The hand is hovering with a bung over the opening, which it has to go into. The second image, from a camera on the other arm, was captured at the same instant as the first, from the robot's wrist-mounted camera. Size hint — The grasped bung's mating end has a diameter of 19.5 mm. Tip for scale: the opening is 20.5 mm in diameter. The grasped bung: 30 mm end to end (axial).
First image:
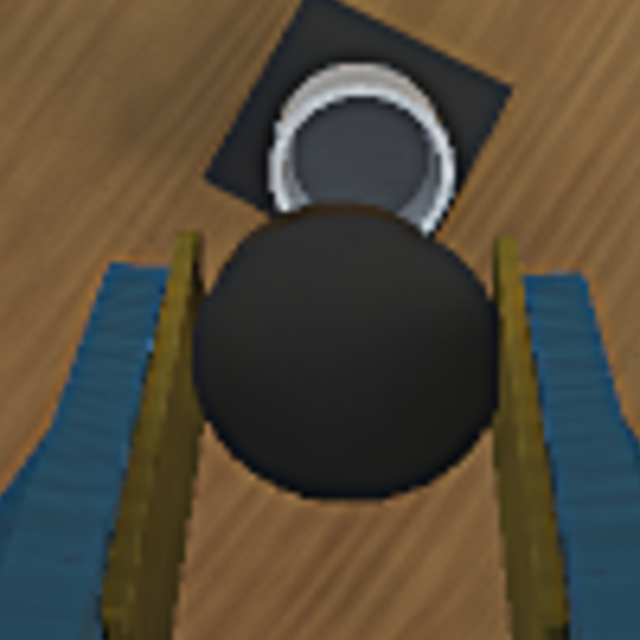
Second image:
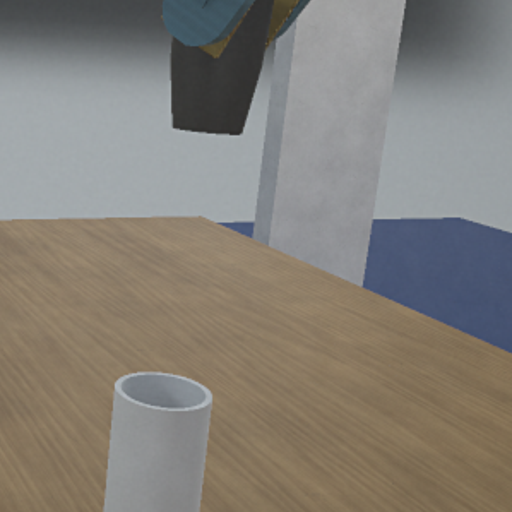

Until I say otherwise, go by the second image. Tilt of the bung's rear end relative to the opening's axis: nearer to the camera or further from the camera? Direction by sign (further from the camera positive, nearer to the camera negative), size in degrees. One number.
2
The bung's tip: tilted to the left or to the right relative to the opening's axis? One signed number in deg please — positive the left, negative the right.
1
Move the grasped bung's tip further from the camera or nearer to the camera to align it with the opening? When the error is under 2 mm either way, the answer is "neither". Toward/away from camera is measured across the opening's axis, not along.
Further
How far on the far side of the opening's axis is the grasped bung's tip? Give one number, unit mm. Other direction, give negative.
-5.2
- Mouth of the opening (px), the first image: (362, 172)
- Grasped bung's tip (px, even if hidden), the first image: (332, 292)
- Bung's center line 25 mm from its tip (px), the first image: (346, 349)
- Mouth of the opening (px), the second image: (163, 390)
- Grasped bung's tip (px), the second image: (206, 130)
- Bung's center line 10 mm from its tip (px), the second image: (212, 85)
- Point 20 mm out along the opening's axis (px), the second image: (171, 312)
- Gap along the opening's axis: 64.5 mm
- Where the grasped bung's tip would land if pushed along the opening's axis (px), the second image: (178, 401)
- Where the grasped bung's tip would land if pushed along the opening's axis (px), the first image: (338, 214)
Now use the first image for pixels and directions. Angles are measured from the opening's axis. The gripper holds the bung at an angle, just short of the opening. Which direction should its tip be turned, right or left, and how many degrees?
Right, 3 degrees
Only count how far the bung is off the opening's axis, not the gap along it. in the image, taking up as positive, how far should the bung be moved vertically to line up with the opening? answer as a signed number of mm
+5.7 mm
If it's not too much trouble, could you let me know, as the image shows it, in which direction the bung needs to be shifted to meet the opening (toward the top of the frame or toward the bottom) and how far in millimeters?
Toward the top of the frame, 5.7 mm
